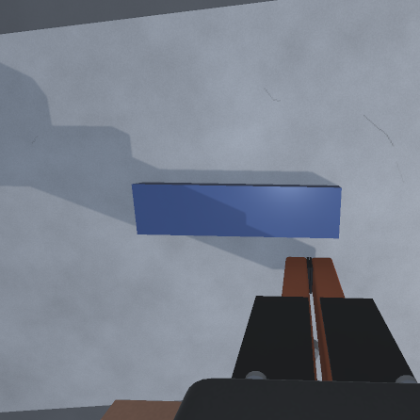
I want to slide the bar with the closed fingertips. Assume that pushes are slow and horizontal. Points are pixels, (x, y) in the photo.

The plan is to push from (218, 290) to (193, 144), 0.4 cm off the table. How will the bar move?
It slides, and turns clockwise by about 50° (seen from above).
